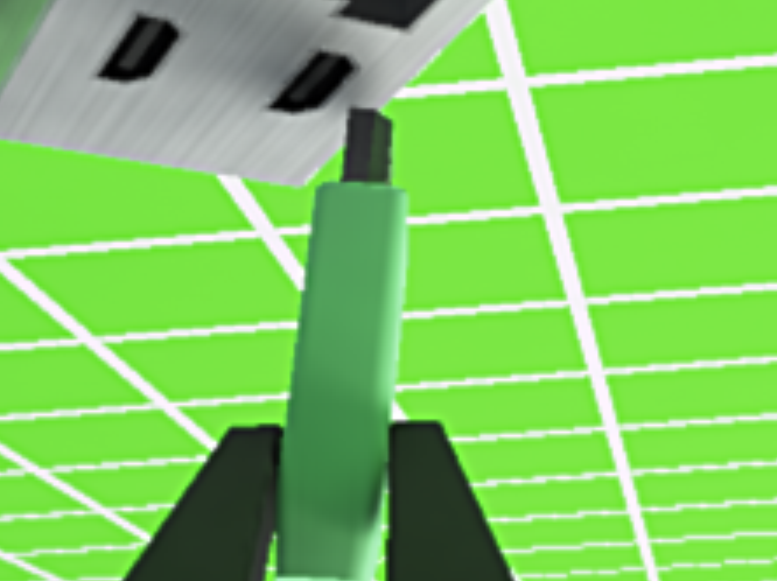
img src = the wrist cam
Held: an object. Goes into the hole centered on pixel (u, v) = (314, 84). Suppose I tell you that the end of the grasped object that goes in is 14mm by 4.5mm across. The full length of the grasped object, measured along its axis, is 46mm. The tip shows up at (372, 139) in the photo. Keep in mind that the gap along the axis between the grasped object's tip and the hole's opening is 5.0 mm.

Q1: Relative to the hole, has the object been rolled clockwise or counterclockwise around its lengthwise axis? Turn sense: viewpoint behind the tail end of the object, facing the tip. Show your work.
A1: Across its tip, its midline runs from (350, 138) to (394, 141)
Matched to the hole, that would run from (352, 134) to (392, 145)
So it's rolled about 25° counterclockwise
Answer: Counterclockwise

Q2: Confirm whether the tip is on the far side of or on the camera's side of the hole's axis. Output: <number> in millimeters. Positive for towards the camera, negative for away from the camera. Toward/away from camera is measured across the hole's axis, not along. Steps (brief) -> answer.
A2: Tip at (372, 139), hole at (314, 84)
Gap along the axis ≈ 5.0 mm
Pushed straight in, it lands at (372, 96)
Its miss has a component of 10.9 px away from the camera
Scale that way ≈ 4.25 px/mm
Offset = 10.9 / 4.25 = 2.6 mm
Answer: -2.6

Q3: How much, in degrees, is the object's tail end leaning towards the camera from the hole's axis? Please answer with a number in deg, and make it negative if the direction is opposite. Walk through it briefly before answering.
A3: Tip at (372, 139)
30 mm back along its center line: (341, 421)
If it were straight, that would be at (371, 426)
The difference has a component of 4.0 px towards the camera
At about 2.8 px/mm, that's 4.0 / 2.8 = 1.4 mm
Its tail end leans asin(1.4 / 30) = 3° that way, so its tip points away from the camera
Answer: 3

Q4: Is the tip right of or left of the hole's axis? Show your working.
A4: Tip at (372, 139), hole at (314, 84)
Gap along the axis ≈ 5.0 mm
Pushed straight in, it lands at (372, 96)
Its miss has a component of 58.4 px right
Scale that way ≈ 9.66 px/mm
Offset = 58.4 / 9.66 = 6.0 mm
Answer: Right

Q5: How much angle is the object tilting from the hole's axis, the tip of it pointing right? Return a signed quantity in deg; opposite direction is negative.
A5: 5
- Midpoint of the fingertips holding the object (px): (336, 448)
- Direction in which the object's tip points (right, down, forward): [0.04, -0.85, 0.52]
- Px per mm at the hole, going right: 9.8
